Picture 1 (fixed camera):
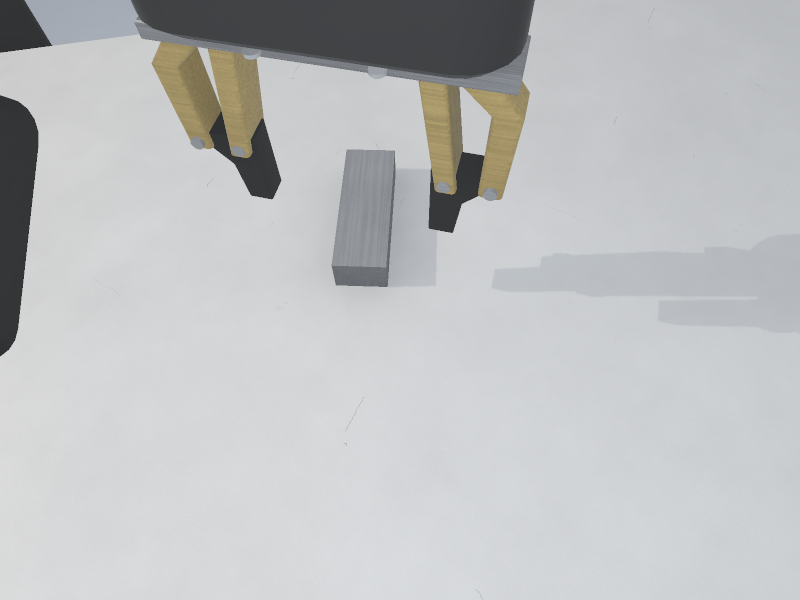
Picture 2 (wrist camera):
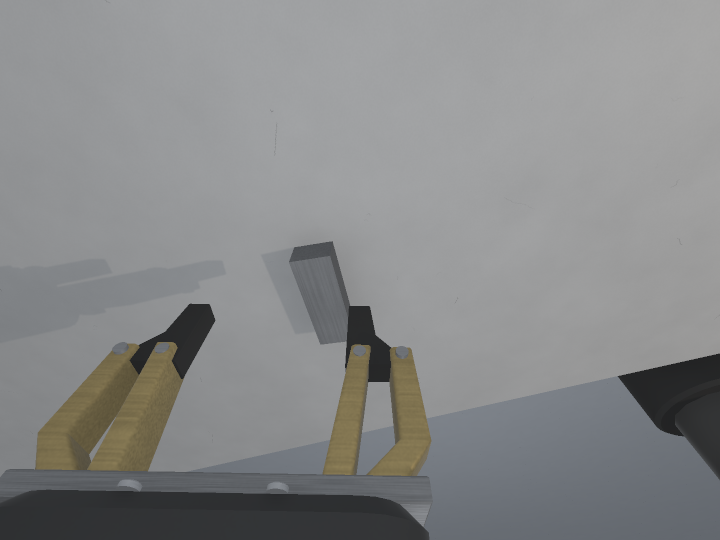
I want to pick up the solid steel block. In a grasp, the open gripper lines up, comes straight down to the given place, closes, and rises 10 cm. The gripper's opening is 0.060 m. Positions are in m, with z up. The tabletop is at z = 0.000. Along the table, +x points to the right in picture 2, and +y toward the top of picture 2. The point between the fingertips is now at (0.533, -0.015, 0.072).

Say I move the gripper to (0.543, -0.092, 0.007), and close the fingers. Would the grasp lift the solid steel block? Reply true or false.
true
